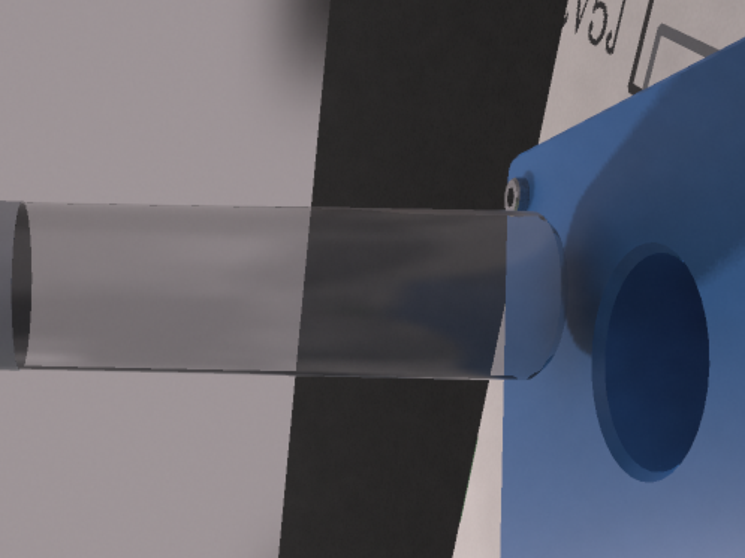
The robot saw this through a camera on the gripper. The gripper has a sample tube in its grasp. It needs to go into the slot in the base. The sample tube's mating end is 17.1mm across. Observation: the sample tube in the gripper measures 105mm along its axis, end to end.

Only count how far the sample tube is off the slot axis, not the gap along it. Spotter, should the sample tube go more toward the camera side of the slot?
Yes
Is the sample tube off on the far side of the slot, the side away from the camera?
Yes
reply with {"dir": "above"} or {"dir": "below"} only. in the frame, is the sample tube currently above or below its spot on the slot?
{"dir": "above"}
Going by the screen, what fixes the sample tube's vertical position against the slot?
Bring it lower
